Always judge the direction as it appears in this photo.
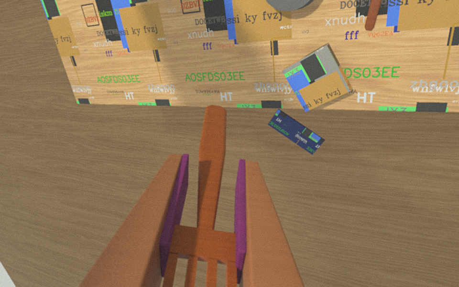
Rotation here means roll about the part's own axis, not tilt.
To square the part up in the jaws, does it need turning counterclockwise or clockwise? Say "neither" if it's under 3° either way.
Counterclockwise
